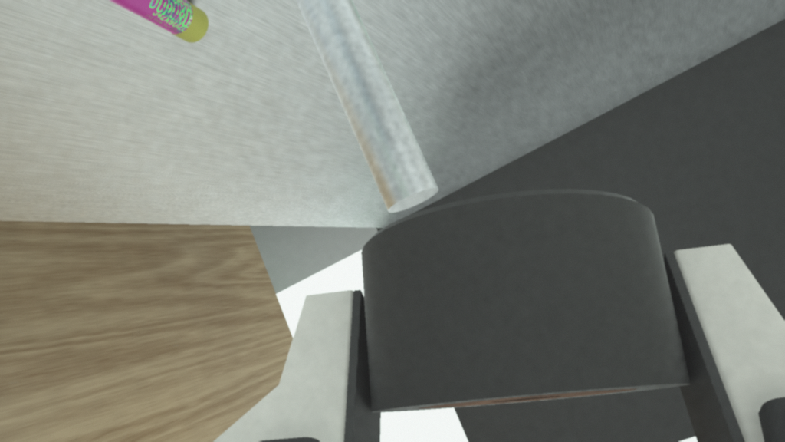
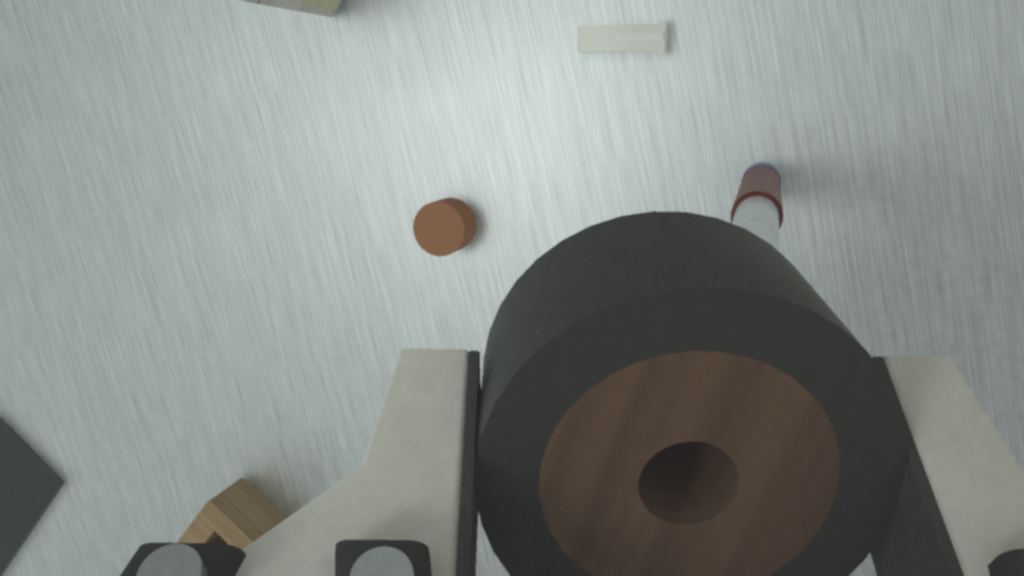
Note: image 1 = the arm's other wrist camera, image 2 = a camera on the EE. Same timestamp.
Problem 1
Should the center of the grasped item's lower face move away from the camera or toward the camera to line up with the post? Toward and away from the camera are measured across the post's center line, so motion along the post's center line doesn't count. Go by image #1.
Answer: away

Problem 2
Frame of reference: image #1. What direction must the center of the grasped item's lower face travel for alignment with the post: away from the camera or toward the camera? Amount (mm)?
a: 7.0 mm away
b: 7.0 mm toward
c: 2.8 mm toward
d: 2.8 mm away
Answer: a

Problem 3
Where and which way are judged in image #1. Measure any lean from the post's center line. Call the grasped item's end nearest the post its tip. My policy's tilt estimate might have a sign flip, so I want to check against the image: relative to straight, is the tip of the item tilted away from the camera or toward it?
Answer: The tip is tilted away from the camera.

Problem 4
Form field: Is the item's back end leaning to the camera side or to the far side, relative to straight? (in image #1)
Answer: The back end leans 9.7° to the camera side.

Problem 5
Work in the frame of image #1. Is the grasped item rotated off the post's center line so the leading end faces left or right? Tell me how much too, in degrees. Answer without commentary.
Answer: 17.0 degrees right

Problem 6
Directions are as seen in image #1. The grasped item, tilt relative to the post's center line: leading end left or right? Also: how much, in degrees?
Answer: 17.0 degrees right
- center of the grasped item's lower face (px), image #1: [502, 238]
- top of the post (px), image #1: [413, 200]
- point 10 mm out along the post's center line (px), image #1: [441, 263]
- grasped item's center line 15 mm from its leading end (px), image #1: [518, 356]
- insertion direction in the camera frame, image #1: [-0.39, -0.90, 0.19]
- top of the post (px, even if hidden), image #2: [746, 293]
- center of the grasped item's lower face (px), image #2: [652, 370]
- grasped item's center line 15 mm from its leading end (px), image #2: [677, 450]
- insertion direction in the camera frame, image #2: [0.29, -0.22, 0.93]
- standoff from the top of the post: 10.8 mm
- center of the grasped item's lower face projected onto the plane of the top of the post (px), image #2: [664, 342]
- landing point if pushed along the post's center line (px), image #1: [467, 163]

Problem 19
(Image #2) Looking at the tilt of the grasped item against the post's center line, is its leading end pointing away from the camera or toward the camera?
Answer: toward
